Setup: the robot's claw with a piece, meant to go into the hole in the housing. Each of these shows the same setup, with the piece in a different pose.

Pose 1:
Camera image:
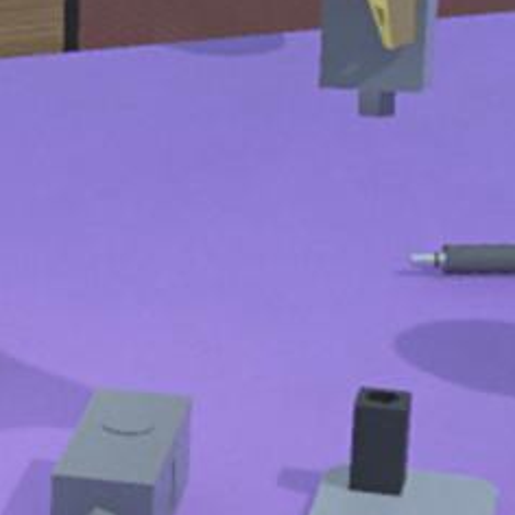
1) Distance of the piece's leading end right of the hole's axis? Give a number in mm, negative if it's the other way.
-5
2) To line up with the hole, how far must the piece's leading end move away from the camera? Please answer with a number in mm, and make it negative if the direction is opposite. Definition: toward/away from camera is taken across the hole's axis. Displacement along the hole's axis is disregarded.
0
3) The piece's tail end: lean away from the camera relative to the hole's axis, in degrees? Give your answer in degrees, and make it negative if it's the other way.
9
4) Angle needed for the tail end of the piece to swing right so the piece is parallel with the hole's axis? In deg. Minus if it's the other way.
0
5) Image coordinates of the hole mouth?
(383, 397)

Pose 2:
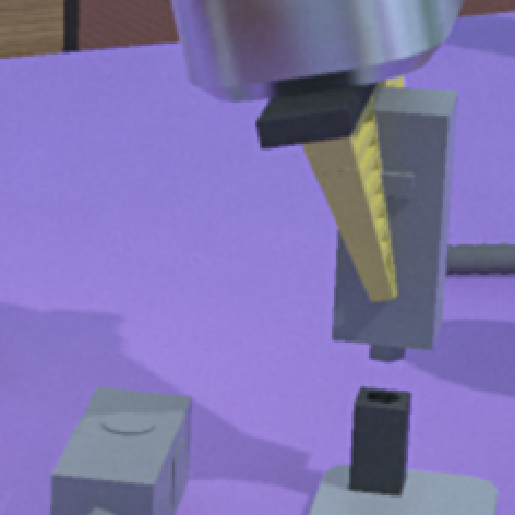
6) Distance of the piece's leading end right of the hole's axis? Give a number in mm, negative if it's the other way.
0
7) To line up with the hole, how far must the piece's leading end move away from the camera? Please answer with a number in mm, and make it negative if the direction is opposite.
0
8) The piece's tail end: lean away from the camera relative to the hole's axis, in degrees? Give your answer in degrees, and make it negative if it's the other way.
0
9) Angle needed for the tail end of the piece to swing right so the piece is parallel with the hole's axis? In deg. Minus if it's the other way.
0
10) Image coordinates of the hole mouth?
(383, 397)

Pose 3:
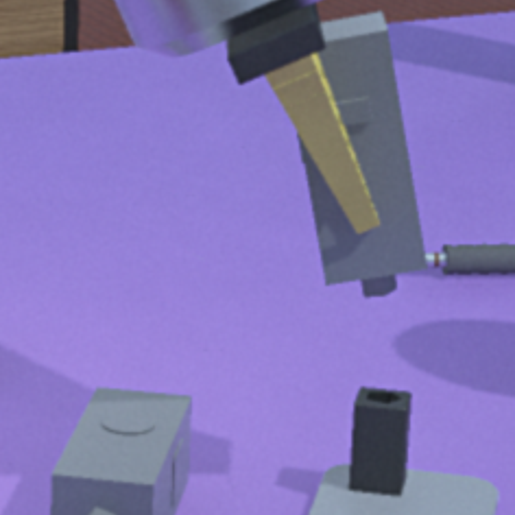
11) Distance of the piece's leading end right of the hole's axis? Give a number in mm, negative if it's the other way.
-2
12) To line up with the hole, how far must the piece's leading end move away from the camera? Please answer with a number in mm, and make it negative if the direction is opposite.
5
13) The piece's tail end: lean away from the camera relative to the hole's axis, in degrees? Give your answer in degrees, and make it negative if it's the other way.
2
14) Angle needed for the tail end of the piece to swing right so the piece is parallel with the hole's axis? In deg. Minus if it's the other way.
13
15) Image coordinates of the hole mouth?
(383, 397)

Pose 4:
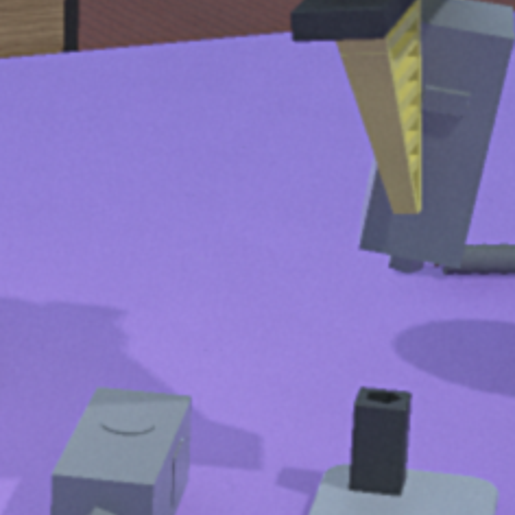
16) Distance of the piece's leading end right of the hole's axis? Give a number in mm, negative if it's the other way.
2
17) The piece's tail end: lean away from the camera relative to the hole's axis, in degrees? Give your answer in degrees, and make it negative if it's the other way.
-5
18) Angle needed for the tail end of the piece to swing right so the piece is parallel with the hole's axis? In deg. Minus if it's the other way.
-8
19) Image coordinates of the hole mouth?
(383, 397)

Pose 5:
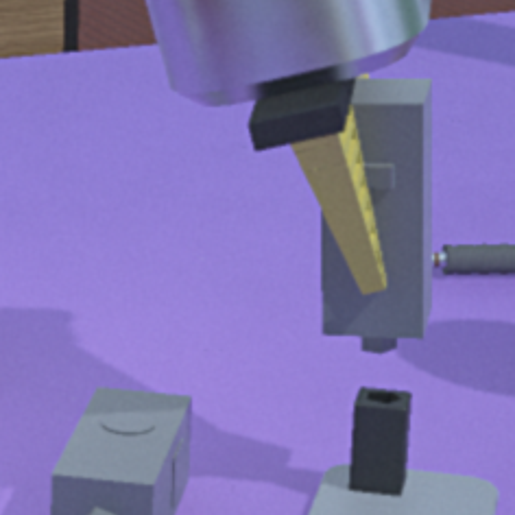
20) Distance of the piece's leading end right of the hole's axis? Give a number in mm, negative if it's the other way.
-2
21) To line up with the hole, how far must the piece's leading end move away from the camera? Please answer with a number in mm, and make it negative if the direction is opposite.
0
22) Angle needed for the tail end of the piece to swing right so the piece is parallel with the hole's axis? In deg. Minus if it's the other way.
4
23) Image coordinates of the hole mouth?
(383, 397)

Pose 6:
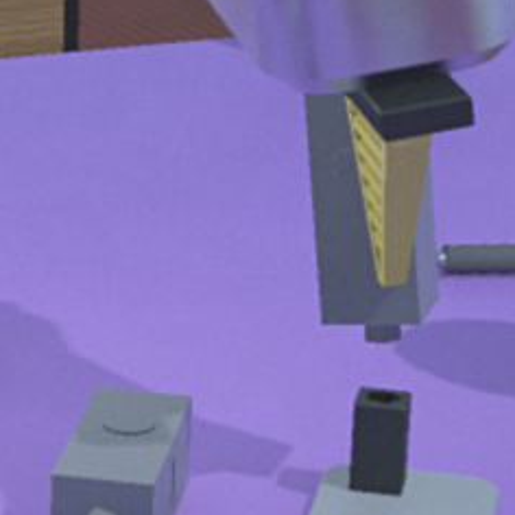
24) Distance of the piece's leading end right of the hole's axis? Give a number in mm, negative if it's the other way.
-1
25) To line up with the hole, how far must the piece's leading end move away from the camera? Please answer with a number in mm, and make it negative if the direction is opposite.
-2
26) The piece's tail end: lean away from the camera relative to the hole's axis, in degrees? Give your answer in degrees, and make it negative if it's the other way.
3
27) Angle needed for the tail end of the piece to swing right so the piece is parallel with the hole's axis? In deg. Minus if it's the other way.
7
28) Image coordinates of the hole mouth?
(383, 397)

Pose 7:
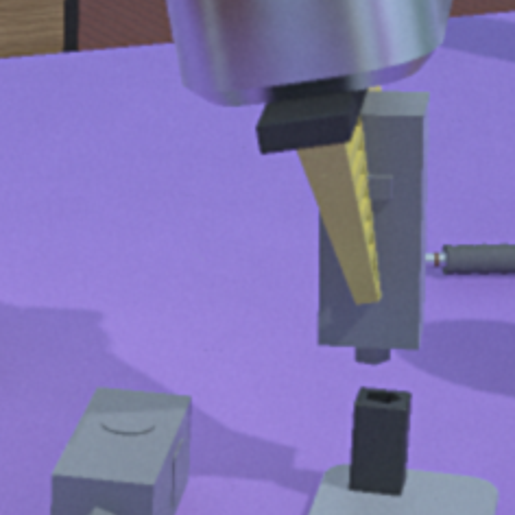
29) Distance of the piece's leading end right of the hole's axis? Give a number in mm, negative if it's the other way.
-3
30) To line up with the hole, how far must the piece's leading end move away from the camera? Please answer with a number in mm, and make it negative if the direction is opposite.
-2
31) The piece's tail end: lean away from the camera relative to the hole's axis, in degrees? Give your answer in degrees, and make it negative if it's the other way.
0
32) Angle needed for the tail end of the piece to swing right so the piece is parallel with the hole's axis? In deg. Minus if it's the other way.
2
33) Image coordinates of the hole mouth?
(383, 397)

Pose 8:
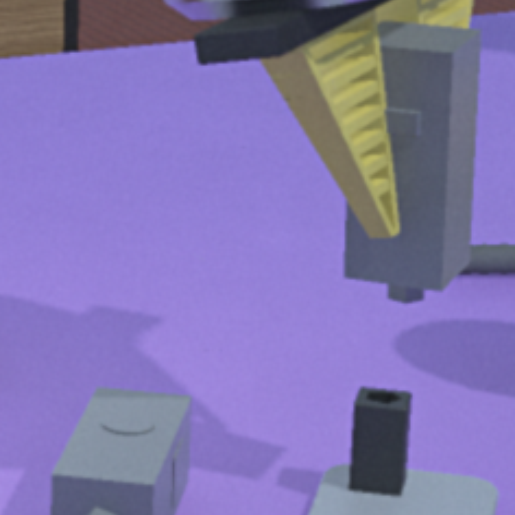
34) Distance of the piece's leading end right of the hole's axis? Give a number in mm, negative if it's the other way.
3
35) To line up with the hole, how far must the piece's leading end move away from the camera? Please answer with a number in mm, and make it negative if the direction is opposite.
1
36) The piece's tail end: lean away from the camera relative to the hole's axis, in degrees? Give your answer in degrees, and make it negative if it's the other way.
-1
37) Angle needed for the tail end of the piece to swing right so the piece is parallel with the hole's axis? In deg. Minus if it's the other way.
1
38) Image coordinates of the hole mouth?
(383, 397)
